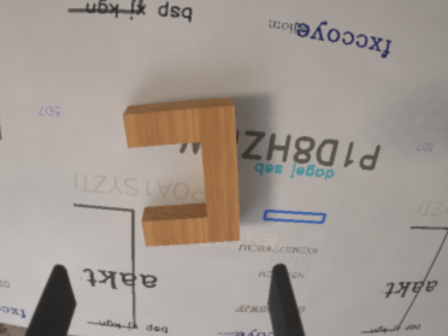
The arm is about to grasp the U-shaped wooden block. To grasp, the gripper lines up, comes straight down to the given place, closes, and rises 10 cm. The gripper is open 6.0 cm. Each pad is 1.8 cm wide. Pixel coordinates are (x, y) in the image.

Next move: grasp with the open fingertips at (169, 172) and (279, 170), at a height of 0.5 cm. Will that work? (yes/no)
yes
